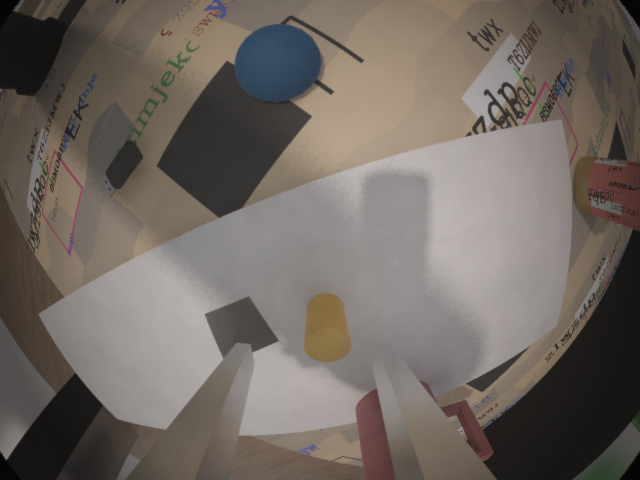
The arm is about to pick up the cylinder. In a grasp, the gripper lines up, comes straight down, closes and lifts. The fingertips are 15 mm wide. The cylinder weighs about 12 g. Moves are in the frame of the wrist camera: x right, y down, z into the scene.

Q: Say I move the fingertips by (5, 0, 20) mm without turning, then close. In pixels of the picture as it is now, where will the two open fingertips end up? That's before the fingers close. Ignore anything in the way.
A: (271, 337) and (375, 335)

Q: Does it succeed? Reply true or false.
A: true

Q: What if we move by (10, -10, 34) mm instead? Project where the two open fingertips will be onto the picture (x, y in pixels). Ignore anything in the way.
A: (283, 312) and (378, 310)

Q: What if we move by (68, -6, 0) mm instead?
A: (399, 341) and (491, 326)

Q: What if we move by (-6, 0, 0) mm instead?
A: (239, 352) and (360, 354)

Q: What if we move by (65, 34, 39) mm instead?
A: (371, 372) and (445, 361)

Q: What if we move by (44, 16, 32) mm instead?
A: (340, 355) and (426, 347)

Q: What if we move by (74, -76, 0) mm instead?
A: (414, 186) and (503, 194)

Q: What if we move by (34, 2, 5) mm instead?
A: (325, 355) and (434, 345)
